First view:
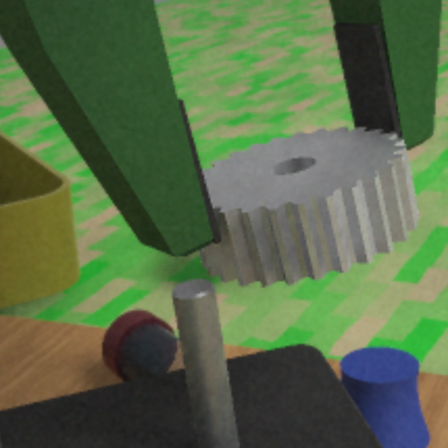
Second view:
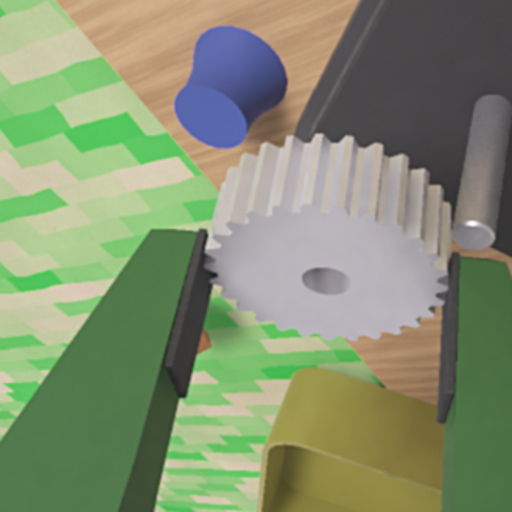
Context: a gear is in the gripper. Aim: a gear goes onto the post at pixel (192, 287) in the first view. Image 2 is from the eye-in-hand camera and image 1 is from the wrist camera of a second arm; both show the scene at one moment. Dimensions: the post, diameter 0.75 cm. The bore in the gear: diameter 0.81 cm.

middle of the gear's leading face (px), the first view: (309, 234)
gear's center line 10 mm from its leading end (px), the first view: (297, 183)
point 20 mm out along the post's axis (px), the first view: (175, 175)
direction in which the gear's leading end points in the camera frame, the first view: [0.20, 0.81, 0.55]
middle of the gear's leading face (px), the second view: (335, 216)
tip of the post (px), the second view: (472, 237)
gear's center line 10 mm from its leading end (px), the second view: (328, 264)
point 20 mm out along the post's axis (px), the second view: (457, 333)
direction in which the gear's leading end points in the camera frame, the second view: [0.09, -0.85, 0.52]
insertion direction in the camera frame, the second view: [0.19, -0.80, 0.56]
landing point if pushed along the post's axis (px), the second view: (339, 205)
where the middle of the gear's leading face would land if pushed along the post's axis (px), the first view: (311, 248)
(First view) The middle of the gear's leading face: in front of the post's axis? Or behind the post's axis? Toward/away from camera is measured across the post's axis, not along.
behind
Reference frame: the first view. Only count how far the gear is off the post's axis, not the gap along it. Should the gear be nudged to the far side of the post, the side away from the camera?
No
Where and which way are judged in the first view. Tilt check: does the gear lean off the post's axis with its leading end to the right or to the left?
right
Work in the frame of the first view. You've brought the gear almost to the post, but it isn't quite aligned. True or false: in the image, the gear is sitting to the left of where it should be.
False
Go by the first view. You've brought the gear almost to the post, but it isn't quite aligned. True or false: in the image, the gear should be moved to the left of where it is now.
True
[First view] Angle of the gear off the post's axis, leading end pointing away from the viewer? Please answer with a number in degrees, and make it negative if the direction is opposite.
+1
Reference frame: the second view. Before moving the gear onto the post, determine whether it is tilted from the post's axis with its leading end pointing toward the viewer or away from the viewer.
toward
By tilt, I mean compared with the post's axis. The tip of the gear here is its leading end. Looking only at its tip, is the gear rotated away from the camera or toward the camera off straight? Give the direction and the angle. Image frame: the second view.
Toward the camera, 3°
